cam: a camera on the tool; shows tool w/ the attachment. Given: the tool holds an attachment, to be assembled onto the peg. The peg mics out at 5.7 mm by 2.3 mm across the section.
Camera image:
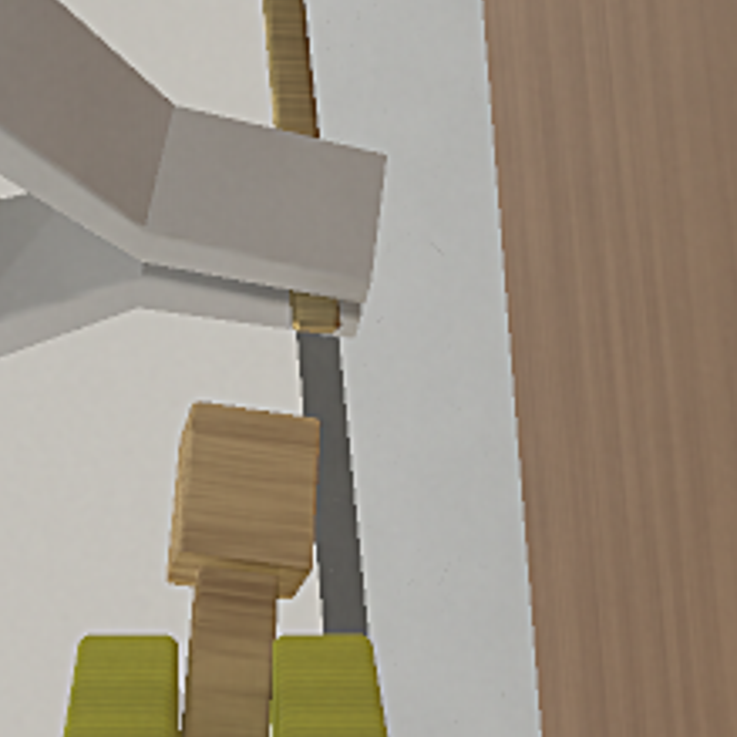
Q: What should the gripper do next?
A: Swing the attachment's rear end 7.9° to the right and 7.3° nearer to the camera, pivoting on its leading end. Turn it 4.0° anticlockwise, as seen from its rear end. Move the attachment 8.6 mm to the right and 1.6 mm nearer to the camera. Then slide it straight on.
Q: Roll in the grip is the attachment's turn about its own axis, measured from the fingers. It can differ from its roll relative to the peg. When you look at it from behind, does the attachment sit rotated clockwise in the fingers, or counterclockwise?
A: clockwise
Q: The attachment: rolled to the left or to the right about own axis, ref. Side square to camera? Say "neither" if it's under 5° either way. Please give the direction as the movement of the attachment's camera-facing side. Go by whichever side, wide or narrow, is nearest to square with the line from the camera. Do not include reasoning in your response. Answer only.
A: Right
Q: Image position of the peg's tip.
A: (317, 329)
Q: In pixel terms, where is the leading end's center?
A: (249, 428)
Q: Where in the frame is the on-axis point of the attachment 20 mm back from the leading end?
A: (235, 598)
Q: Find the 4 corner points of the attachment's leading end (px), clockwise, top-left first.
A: (193, 399), (322, 417), (301, 456), (179, 438)
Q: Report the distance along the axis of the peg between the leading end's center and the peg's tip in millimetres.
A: 11.7 mm
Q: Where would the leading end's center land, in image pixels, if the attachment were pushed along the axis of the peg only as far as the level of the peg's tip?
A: (243, 344)
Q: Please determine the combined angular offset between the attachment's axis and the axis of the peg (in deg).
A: 10.8
